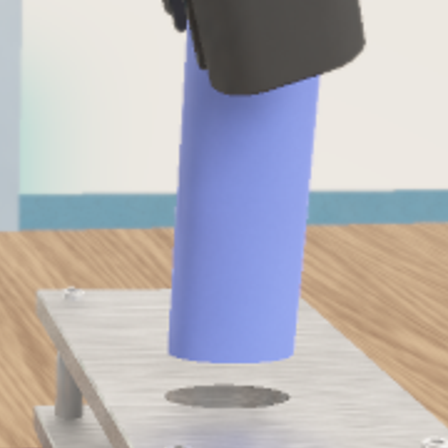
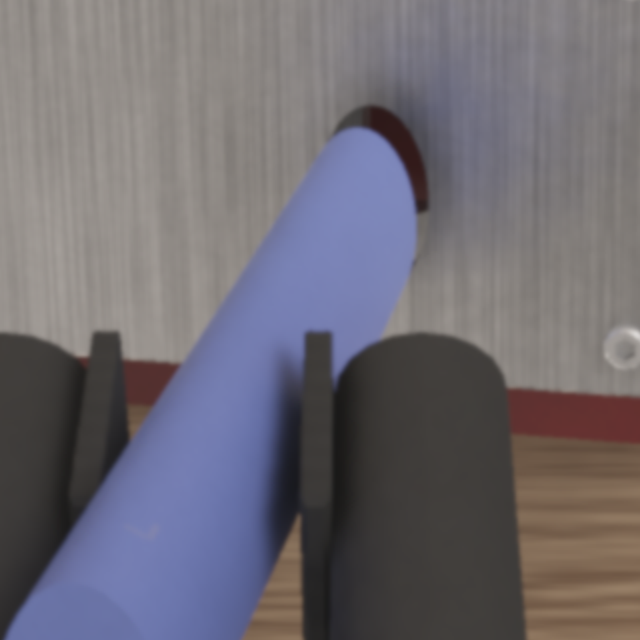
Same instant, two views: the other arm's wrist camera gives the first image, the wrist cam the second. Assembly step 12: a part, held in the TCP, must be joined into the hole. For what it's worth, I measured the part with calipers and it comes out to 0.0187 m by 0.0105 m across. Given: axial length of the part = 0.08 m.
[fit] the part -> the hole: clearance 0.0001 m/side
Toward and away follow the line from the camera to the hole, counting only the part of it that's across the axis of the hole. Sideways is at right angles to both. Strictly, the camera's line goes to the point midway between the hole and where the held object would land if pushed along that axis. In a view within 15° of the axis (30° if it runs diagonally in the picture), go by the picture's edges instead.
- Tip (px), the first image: (230, 352)
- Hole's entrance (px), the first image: (227, 396)
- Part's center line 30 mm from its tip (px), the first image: (247, 138)
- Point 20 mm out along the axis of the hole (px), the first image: (237, 259)
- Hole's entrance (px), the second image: (373, 199)
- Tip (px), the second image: (359, 224)
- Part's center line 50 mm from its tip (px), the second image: (218, 481)
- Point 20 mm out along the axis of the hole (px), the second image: (329, 281)
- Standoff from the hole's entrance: 6.6 mm
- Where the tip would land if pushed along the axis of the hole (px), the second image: (373, 199)
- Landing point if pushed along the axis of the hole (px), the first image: (227, 396)
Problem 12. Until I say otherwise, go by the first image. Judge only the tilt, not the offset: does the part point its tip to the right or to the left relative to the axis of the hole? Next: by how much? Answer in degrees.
0°
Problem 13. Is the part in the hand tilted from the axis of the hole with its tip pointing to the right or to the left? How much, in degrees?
0°
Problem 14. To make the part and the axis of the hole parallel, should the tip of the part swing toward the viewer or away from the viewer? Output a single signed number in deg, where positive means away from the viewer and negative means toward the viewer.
0
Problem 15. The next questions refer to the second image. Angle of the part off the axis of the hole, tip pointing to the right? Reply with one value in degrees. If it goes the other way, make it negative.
0
